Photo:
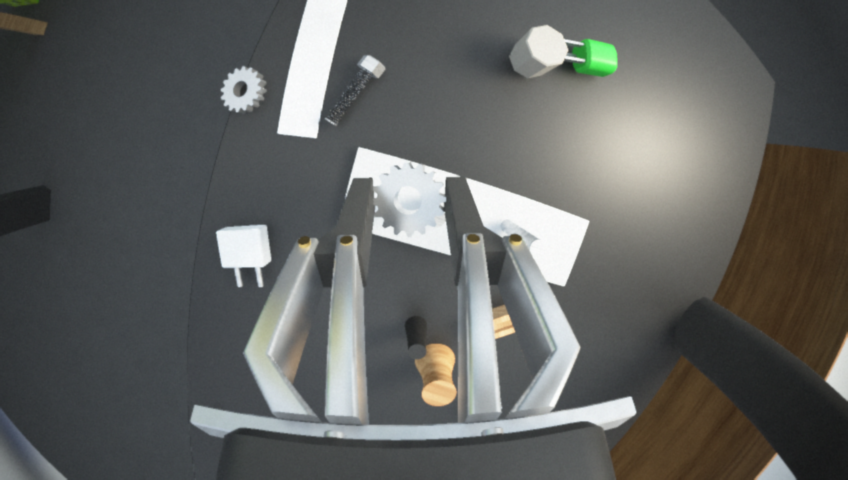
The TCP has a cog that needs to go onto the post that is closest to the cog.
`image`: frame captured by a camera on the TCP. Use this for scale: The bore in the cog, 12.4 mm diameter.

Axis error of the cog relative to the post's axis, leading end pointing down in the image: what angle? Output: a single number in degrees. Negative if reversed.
0
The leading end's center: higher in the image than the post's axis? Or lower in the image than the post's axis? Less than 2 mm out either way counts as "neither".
Higher
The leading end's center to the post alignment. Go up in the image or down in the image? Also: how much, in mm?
Down, 10.8 mm
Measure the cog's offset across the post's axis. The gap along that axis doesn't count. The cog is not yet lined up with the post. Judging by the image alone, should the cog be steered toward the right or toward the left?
Toward the right
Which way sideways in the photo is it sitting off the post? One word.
left
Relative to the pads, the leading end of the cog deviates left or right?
Right
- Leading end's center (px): (411, 197)
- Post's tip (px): (436, 218)
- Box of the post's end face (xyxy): [426, 208, 445, 227]
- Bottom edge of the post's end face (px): (436, 227)
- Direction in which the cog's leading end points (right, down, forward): [0.10, -0.26, 0.96]
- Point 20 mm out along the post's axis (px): (440, 226)
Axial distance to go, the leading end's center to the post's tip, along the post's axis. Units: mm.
Can't tell exactly from nearly end-on: roughly 0 to 10 mm. A look from the side would settle it.
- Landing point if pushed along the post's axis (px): (411, 196)
